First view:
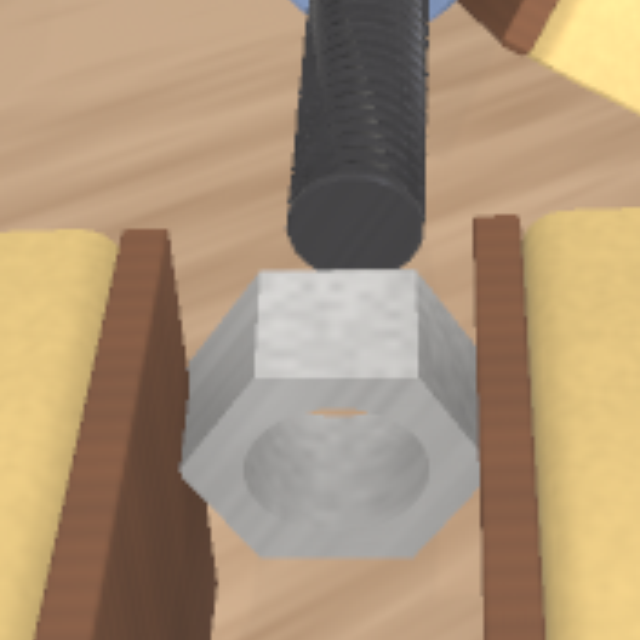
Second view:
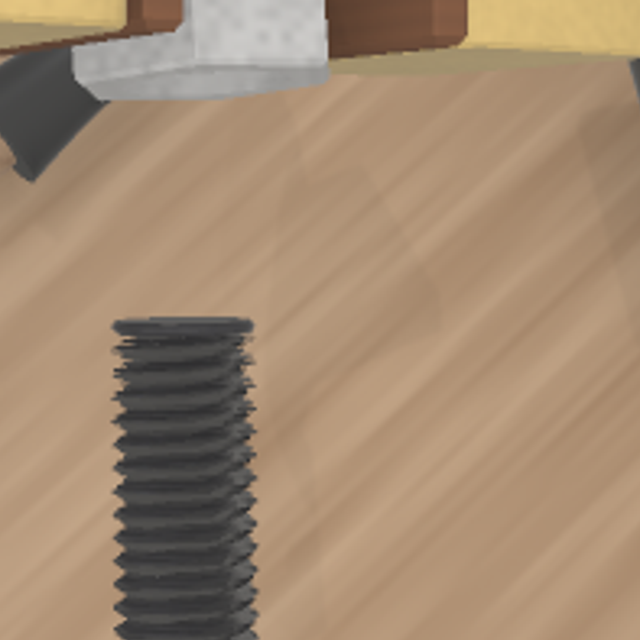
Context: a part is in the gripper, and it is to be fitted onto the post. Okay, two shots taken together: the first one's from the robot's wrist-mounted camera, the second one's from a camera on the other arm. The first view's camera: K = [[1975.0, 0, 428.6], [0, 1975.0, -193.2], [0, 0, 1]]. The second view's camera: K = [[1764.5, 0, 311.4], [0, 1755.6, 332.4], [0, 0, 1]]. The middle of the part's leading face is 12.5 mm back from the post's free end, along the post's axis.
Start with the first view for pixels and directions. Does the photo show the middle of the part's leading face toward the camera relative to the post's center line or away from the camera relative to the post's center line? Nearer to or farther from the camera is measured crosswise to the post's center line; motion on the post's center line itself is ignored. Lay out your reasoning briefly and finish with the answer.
The first view: leading end at [339, 357], post at [355, 230]
The second view: leading end at [207, 84], post at [183, 320]
Let g be the gap along the axis, d the offset away from the first view's camera, and s the offset to the right in the first view
s ≈ -0.4 mm
In the first view it looks 6.2 mm out along the axis: 0.65 g + 0.76 d = 6.2
In the second view it looks 12.4 mm out along the axis: 1.0 g + 0.05 d - 0.02 s = 12.4
Solving: g = 12.5 mm, d = -2.5 mm
Answer: toward
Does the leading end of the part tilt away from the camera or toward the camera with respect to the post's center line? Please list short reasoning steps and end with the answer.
If it were straight, the part would be seen about 44° from end-on
It's seen about 49° from end-on
Its back end leans 49 - 44 = 5° away from the camera, so its leading end points toward the camera
Answer: toward
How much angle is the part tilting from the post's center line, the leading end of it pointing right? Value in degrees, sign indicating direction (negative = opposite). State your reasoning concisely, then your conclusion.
Leading end at [339, 357]
10 mm back along its center line: [335, 529]
If it were straight, that would be at [328, 517]
The difference has a component of 7.6 px right
At about 22.15 px/mm, that's 7.6 / 22.15 = 0.3 mm
Its back end leans asin(0.3 / 10) = 2° that way, so its leading end points left
Answer: -2
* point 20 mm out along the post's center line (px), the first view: [338, 514]
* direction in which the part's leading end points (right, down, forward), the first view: [-0.02, -0.55, 0.84]
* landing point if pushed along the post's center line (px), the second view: [209, 322]
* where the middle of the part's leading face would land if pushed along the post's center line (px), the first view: [349, 193]
